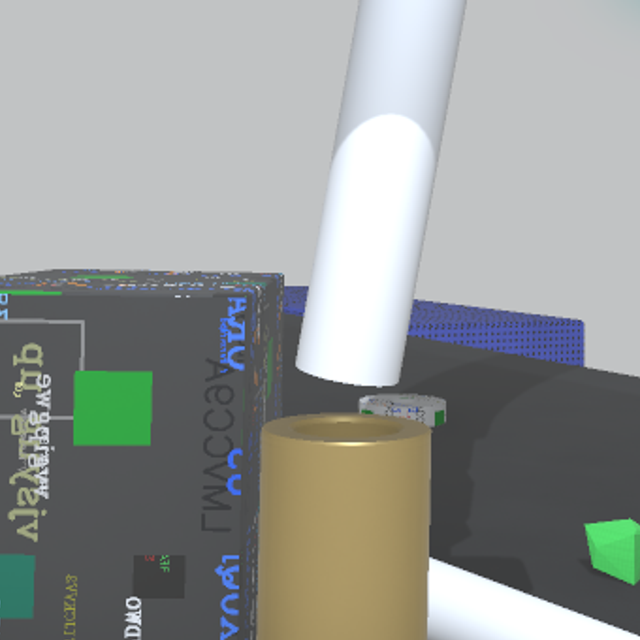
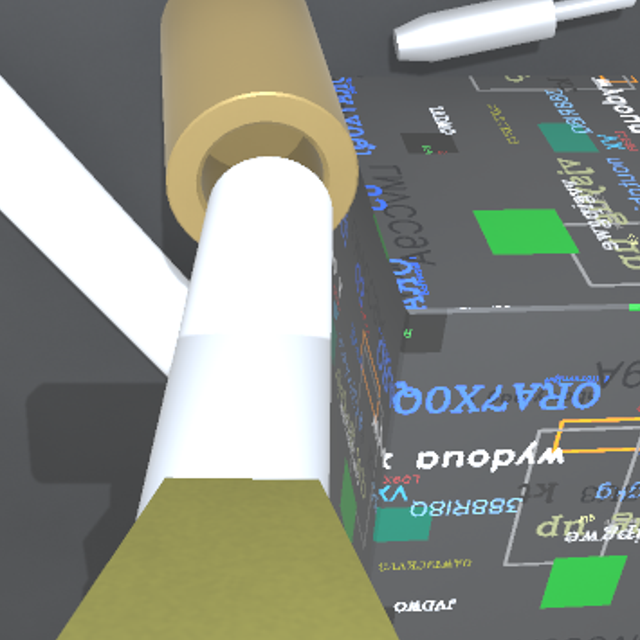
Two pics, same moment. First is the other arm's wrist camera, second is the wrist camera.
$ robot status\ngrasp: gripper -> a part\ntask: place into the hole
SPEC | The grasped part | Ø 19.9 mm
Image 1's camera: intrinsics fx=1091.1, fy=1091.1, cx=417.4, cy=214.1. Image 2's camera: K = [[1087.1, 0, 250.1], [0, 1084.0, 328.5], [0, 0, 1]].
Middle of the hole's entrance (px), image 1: (346, 426)
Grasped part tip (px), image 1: (347, 372)
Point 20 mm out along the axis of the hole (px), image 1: (349, 321)
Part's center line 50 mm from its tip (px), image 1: (393, 112)
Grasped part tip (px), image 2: (269, 214)
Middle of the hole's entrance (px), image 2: (263, 182)
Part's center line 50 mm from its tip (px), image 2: (247, 403)
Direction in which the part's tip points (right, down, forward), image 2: [0.07, -0.54, 0.84]
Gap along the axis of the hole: 10.3 mm
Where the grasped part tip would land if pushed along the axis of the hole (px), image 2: (264, 182)
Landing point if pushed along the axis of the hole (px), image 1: (345, 426)
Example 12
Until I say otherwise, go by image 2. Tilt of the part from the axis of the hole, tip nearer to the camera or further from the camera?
Further
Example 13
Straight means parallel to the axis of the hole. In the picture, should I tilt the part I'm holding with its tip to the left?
Yes
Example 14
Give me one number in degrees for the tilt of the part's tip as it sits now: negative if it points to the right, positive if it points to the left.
-8°
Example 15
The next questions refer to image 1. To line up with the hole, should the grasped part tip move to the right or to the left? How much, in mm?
Right, 0.2 mm
